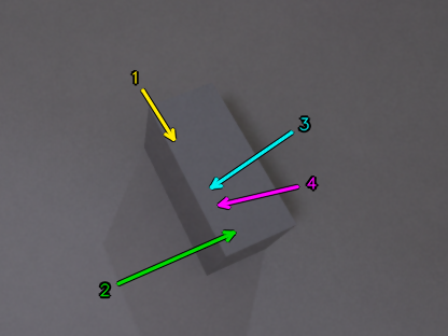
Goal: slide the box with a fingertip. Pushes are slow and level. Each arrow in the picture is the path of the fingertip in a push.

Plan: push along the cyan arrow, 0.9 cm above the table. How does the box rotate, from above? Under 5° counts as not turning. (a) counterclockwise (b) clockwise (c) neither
c
